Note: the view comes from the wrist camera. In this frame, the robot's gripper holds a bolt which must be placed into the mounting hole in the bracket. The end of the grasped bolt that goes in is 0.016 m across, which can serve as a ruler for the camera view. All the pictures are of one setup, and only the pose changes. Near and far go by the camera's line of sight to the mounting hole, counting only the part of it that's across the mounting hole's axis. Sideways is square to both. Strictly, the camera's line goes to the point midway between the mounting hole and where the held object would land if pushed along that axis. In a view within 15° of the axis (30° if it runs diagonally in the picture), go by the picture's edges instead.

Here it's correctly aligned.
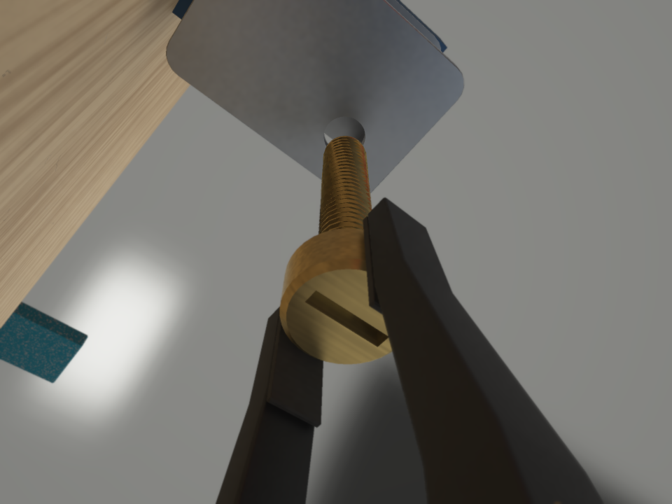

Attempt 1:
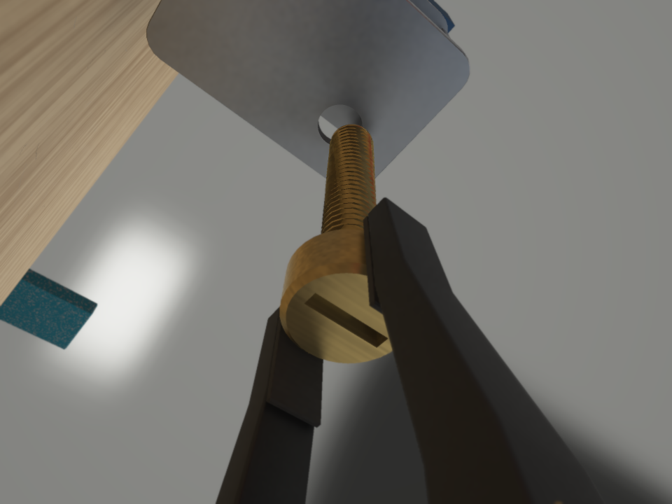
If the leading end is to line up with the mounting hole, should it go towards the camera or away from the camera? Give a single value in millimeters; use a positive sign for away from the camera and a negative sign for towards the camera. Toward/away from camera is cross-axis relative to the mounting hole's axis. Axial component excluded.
-3
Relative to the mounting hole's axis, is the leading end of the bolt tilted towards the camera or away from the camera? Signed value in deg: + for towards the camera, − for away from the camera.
0
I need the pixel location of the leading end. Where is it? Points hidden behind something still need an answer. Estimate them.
[351, 143]
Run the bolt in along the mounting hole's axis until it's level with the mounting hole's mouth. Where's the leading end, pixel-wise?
[351, 135]

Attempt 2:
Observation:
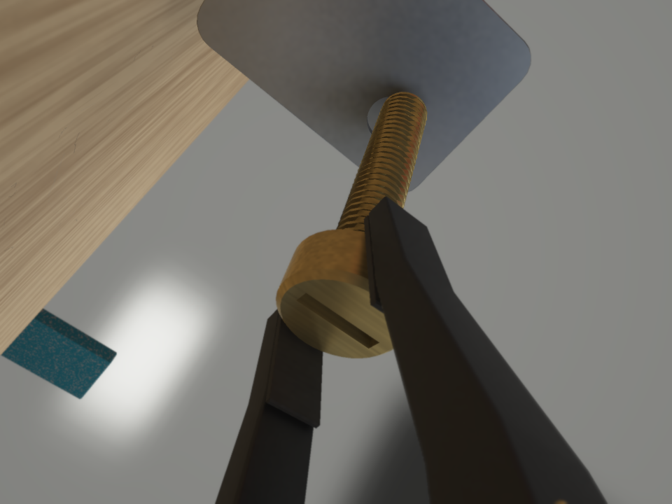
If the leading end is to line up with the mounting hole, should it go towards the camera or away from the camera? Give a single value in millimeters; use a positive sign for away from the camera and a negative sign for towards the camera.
+3
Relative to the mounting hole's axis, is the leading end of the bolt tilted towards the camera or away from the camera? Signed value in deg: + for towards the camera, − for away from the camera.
+14
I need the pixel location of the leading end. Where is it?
[404, 111]
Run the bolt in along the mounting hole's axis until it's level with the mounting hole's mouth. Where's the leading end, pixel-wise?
[404, 109]

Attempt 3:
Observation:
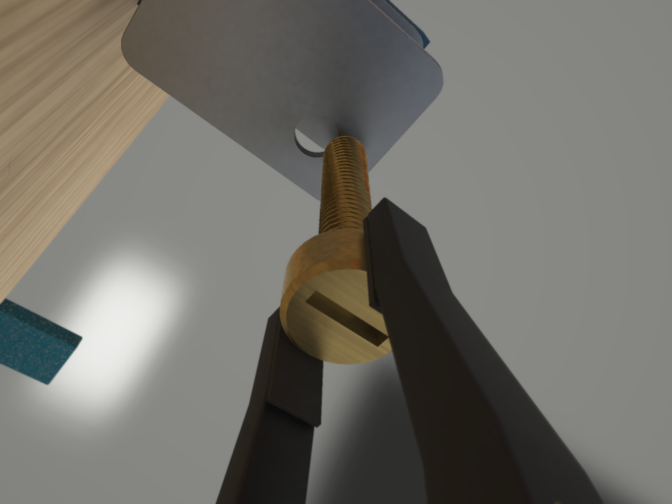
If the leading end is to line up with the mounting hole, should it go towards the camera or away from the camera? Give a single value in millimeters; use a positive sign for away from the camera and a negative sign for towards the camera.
-5
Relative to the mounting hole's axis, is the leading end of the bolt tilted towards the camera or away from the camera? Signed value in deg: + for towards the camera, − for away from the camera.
0
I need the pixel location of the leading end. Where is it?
[344, 155]
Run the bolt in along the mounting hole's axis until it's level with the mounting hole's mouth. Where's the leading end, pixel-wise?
[344, 150]

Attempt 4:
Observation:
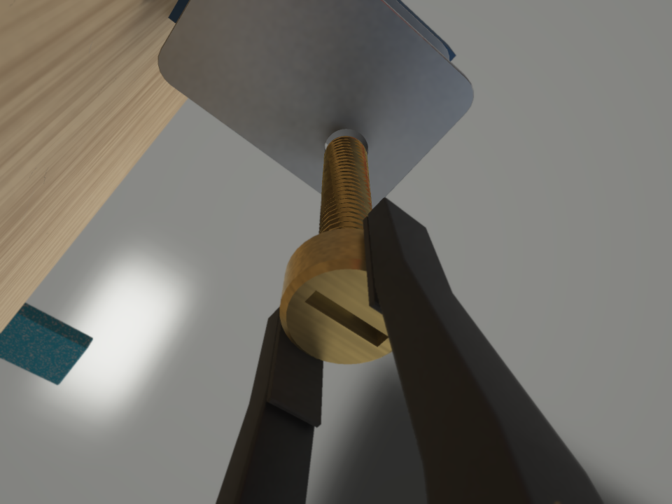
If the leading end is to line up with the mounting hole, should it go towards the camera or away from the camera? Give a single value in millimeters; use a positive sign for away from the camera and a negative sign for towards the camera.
0
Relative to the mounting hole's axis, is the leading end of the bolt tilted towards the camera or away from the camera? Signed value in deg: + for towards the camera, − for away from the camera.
0
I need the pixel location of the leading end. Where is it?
[345, 155]
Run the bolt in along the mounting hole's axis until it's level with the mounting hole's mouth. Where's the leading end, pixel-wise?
[345, 150]

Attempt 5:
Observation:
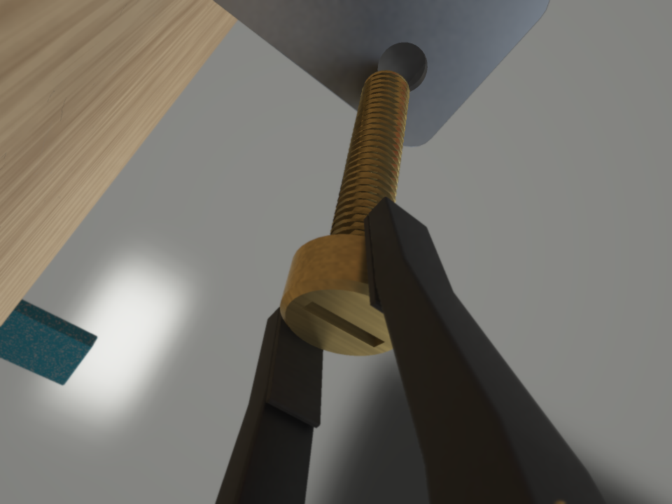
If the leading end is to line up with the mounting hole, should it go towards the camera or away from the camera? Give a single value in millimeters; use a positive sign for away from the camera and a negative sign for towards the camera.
-4
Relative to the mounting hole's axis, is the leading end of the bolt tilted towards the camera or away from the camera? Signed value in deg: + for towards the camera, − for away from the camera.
+13
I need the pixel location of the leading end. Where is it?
[386, 90]
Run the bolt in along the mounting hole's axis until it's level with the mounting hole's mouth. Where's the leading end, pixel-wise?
[385, 87]

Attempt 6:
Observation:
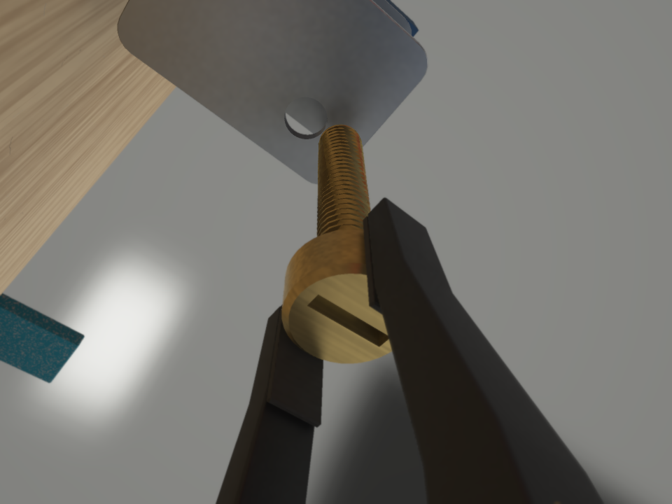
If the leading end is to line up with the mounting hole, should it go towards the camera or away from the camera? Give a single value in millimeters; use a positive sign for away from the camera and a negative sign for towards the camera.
-3
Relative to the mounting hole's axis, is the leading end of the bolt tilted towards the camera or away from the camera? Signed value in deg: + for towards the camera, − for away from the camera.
+3
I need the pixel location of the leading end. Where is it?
[340, 143]
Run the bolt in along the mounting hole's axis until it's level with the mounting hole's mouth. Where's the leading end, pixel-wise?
[340, 129]

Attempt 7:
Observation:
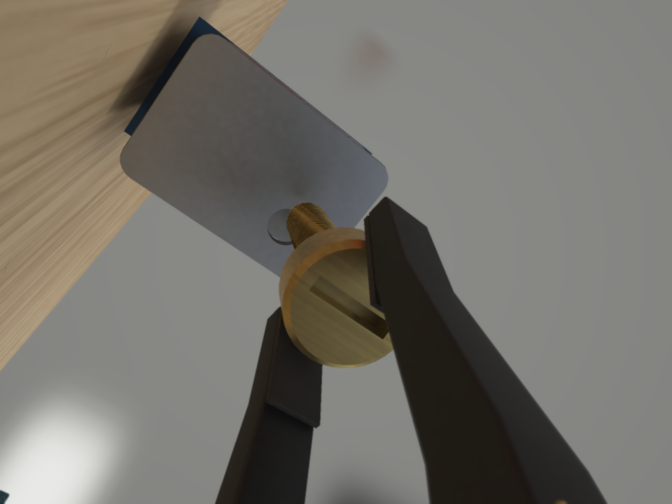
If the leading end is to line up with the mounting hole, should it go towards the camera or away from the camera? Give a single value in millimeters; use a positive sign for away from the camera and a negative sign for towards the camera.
+9
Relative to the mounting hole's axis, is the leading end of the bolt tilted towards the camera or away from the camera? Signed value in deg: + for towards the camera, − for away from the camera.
-4
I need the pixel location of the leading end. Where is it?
[306, 221]
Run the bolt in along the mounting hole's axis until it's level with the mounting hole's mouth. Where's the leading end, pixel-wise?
[302, 205]
